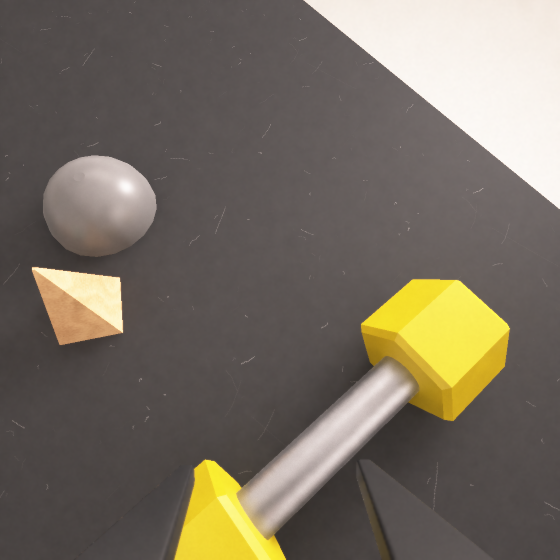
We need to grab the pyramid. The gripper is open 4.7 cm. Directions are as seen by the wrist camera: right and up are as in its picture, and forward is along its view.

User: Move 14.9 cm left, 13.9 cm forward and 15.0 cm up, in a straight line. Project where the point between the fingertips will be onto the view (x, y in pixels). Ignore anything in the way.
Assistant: (51, 136)

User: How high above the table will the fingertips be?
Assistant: 3.8 cm

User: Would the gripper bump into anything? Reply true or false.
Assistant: false
